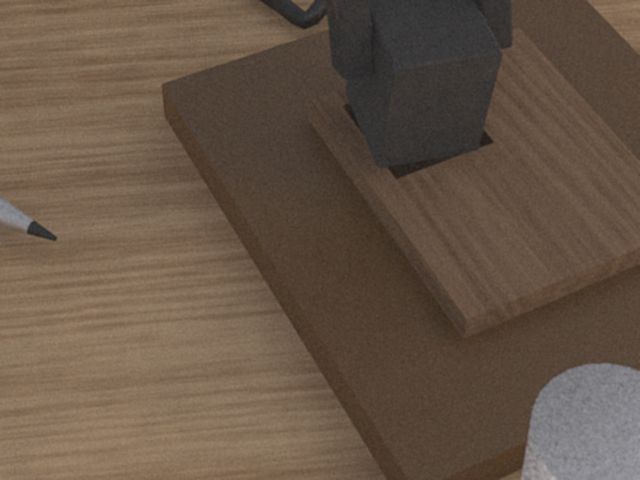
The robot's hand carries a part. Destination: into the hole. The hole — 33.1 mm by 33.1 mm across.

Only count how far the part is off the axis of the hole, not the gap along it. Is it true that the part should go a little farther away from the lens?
Yes

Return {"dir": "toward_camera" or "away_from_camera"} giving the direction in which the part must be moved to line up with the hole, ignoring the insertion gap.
{"dir": "away_from_camera"}

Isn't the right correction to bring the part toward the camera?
No

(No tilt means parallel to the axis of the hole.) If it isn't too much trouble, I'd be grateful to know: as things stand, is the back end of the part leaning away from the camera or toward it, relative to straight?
Toward

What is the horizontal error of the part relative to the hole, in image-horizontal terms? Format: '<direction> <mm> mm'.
left 2.1 mm

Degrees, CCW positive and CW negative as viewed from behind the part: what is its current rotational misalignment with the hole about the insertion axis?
-10°

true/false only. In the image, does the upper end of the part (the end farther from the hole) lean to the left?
false

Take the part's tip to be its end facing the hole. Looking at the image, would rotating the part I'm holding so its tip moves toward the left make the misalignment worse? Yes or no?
Yes

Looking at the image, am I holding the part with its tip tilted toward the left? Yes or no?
Yes
